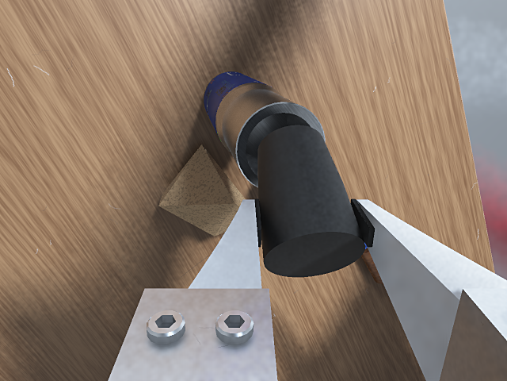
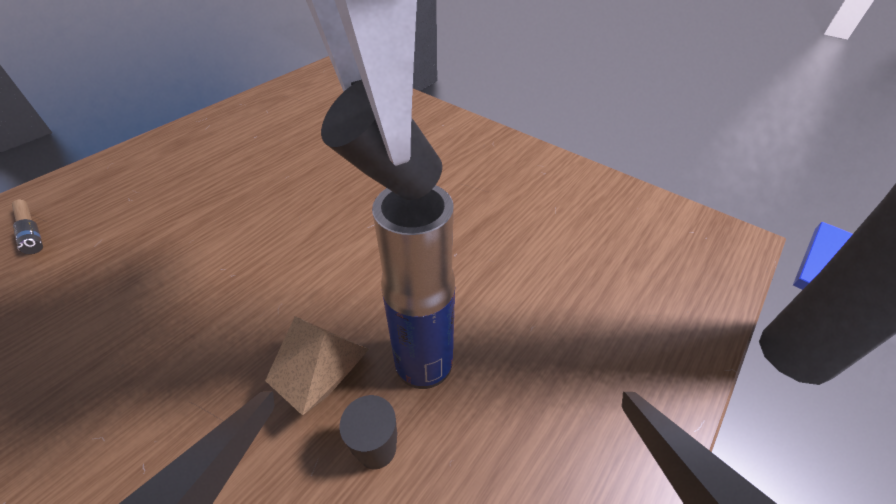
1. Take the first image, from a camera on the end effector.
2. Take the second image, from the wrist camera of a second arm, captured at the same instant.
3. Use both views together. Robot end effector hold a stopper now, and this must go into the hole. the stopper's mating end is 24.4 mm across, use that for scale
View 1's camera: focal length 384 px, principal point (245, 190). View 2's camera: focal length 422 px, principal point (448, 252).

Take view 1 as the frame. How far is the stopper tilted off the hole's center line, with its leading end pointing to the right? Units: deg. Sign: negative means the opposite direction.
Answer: 3

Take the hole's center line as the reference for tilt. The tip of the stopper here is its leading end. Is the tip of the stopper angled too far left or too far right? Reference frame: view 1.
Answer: Too far right

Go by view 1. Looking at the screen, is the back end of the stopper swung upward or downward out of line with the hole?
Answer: downward

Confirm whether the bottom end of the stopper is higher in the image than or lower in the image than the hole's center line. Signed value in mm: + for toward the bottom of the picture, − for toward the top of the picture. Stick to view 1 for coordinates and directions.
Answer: -3.4

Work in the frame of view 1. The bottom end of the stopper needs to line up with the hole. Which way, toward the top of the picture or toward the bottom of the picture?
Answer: down
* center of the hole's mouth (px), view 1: (281, 149)
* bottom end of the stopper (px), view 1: (290, 148)
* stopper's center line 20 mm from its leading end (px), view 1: (302, 202)
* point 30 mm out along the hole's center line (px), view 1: (310, 177)
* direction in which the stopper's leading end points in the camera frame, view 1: [-0.10, -0.81, 0.57]
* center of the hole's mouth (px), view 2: (412, 205)
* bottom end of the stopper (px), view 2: (418, 176)
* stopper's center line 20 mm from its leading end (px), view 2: (385, 143)
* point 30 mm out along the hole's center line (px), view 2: (408, 138)
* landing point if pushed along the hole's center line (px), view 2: (420, 201)
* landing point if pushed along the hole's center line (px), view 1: (280, 139)

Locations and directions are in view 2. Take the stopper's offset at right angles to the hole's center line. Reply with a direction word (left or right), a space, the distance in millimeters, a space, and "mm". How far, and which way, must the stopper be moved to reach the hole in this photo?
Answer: left 2.9 mm

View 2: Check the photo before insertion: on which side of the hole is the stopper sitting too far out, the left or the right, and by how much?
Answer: The right, 2.9 mm
